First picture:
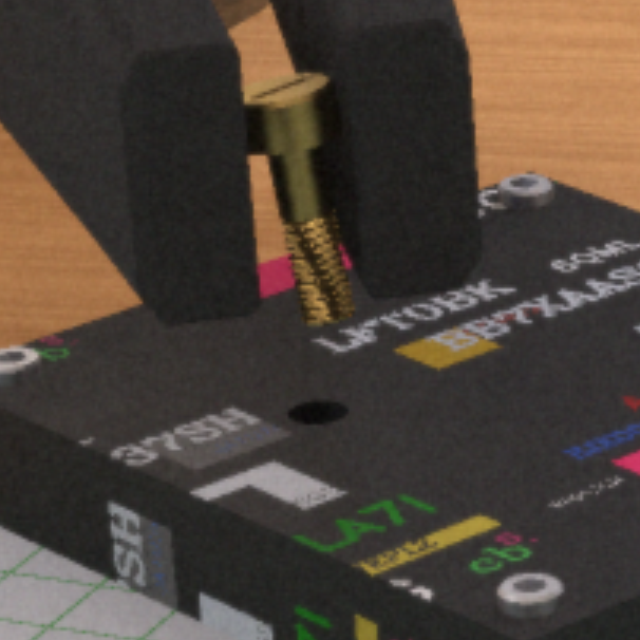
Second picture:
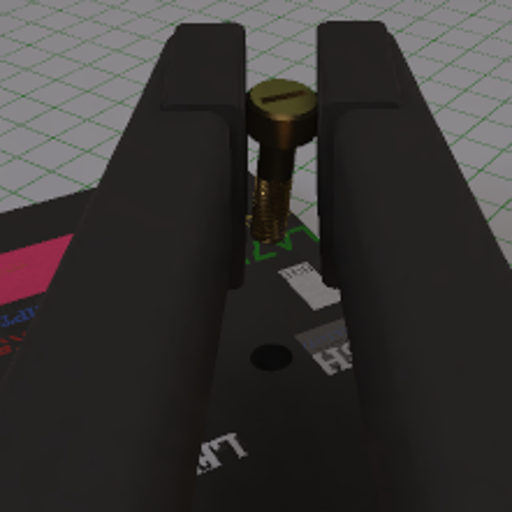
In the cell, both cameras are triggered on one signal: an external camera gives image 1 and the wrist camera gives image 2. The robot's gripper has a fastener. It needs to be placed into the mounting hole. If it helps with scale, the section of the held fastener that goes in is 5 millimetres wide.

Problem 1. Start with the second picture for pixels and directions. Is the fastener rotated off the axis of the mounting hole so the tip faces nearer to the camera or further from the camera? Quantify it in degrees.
further, 6°
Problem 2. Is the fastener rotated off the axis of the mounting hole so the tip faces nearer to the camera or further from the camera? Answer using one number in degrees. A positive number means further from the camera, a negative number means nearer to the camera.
6
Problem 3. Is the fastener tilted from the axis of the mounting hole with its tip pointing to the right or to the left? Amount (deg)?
left, 6°
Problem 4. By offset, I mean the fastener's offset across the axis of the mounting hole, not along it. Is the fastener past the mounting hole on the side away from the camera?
Yes
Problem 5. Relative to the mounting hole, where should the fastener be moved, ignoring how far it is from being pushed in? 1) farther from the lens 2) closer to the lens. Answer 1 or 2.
2
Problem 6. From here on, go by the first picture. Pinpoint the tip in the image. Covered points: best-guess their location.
(328, 316)
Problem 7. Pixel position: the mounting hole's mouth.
(317, 412)
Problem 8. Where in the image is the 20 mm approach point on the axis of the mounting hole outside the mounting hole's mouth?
(300, 208)
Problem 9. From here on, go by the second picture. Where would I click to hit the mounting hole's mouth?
(271, 357)
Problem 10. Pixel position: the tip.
(267, 233)
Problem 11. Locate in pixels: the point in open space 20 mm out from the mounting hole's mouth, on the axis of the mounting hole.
(269, 220)
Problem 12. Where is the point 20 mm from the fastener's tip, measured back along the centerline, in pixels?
(282, 105)
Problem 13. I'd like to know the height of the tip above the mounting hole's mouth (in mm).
12.7 mm
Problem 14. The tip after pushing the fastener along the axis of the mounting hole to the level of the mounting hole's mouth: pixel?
(268, 316)
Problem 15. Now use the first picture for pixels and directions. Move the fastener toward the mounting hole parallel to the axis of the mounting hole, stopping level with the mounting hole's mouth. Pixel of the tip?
(339, 447)
